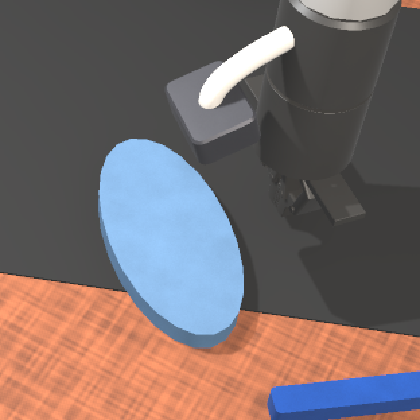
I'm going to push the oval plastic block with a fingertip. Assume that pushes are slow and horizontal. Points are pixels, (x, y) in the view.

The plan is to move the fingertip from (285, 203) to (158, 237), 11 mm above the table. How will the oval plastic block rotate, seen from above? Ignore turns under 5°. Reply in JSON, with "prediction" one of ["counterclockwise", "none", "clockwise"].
{"prediction": "none"}
